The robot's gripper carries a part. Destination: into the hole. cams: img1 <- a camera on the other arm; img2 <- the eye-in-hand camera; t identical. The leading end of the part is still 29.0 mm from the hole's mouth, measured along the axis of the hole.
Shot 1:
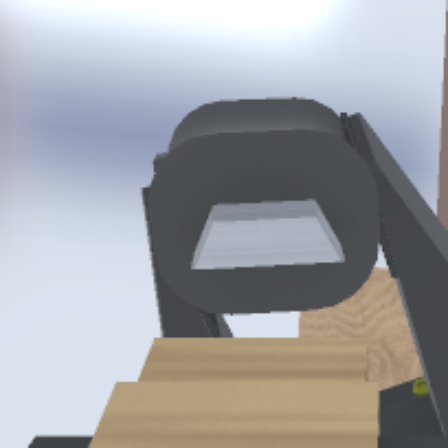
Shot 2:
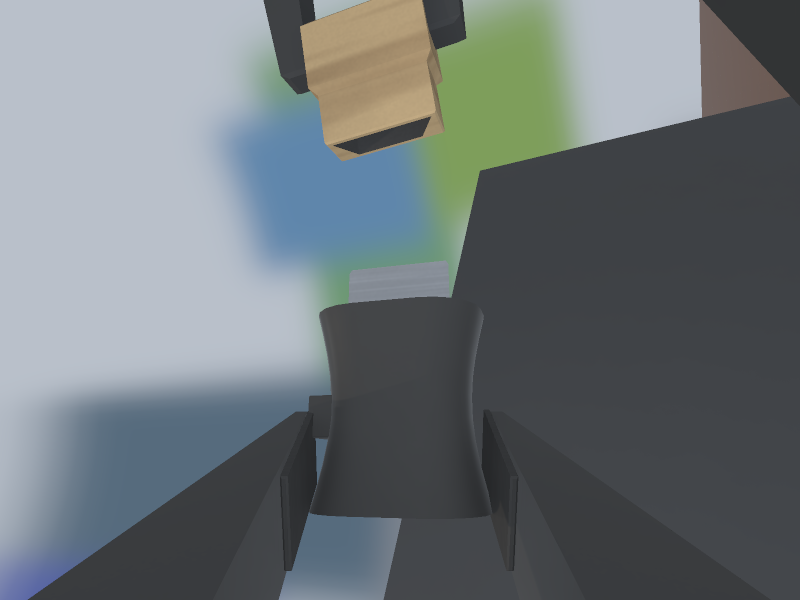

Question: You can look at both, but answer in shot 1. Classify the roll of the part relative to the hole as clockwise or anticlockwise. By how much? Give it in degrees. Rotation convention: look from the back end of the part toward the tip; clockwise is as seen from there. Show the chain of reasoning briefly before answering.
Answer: Across its tip, its midline runs from x=194, y=246 to x=337, y=239
Matched to the hole, that would run from x=194, y=245 to x=337, y=240
So it's rolled about 1° clockwise
=> clockwise, 1 degree
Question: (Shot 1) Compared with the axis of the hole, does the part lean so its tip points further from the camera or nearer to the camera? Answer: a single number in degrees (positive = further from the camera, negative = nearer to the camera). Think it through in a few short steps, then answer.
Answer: Tip at x=266, y=242
30 mm back along its center line: x=265, y=199
If it were straight, that would be at x=284, y=170
The difference has a component of 31.8 px further from the camera
At about 5.98 px/mm, that's 31.8 / 5.98 = 5.3 mm
Its back end leans asin(5.3 / 30) = 10° that way, so its tip points nearer to the camera
=> -10
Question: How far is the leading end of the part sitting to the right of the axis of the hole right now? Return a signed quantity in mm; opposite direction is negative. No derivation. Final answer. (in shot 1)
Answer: -3.3
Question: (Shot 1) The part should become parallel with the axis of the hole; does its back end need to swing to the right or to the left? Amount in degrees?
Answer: right, 4 degrees
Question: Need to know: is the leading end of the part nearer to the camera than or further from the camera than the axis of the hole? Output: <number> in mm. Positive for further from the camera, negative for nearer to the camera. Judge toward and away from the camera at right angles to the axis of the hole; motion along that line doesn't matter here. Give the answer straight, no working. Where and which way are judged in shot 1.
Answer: -3.7
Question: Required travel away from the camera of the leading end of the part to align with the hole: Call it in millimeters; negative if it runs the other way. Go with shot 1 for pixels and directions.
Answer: 3.7
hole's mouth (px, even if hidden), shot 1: x=264, y=372
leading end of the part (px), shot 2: x=401, y=270
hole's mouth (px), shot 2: x=385, y=138
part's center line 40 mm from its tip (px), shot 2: x=402, y=463
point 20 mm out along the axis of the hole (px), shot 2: x=399, y=223
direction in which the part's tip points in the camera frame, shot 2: [0.00, -0.95, 0.31]
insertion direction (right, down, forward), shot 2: [-0.15, -0.97, 0.20]
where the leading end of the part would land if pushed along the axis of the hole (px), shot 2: x=382, y=149
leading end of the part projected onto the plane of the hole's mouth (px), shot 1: x=242, y=339
